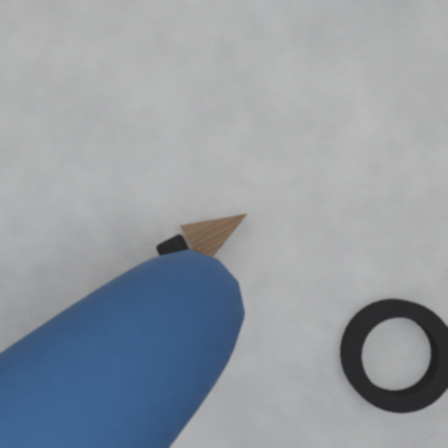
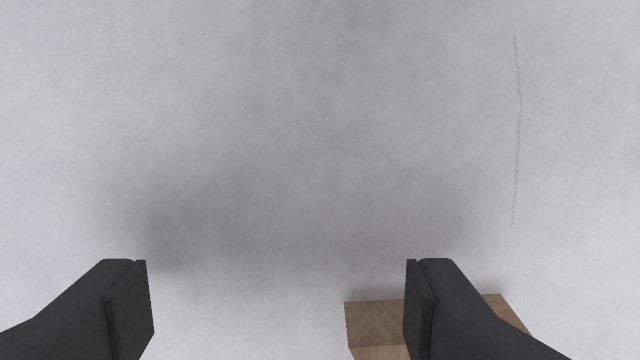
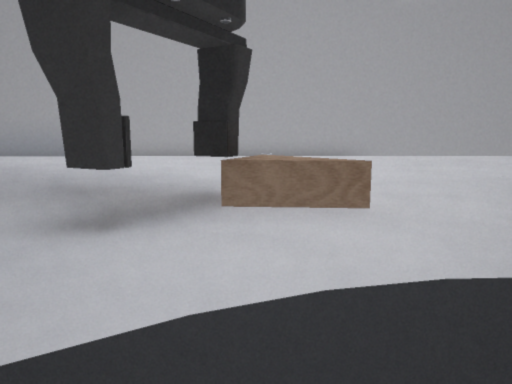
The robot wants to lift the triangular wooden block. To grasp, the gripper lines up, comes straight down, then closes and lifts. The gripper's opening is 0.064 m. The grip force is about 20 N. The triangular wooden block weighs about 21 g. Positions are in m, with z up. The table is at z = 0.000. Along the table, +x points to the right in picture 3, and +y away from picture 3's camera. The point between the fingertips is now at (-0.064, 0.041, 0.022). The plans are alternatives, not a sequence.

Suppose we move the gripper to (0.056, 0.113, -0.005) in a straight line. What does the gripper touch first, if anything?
The triangular wooden block

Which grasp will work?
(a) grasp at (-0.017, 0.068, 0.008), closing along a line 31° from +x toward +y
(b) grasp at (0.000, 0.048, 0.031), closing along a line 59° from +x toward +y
(a)

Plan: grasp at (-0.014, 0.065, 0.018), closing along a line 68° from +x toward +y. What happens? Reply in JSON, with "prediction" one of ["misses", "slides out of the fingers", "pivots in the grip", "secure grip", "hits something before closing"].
{"prediction": "secure grip"}

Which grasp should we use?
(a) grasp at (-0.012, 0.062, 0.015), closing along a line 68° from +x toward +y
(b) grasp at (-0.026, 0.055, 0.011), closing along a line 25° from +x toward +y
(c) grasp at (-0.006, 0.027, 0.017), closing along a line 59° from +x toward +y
(a)

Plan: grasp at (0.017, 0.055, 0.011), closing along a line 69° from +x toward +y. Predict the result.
It's held firmly, and lifts cleanly.

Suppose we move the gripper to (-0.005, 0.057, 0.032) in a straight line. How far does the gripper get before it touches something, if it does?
All the way

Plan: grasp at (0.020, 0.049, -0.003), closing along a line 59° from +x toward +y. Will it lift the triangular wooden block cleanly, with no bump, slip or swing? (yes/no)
no
